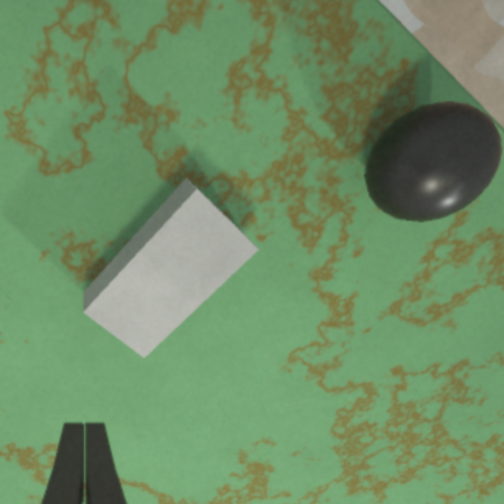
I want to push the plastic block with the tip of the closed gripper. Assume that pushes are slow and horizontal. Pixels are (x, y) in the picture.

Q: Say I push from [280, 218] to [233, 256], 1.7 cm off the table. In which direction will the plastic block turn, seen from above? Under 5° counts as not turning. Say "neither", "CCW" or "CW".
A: CW
